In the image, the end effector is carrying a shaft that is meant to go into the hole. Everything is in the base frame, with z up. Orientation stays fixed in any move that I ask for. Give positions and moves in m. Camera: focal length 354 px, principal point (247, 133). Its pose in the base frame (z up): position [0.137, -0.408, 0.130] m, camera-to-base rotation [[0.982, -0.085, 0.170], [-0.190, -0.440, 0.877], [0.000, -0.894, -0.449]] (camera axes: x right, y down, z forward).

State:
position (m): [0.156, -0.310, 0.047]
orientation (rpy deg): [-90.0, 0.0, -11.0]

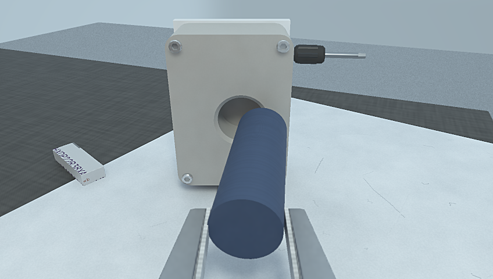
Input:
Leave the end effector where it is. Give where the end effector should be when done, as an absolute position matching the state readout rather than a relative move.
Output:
[0.156, -0.310, 0.047]

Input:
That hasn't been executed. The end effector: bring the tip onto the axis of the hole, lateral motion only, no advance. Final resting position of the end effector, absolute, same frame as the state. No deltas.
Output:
[0.145, -0.308, 0.047]
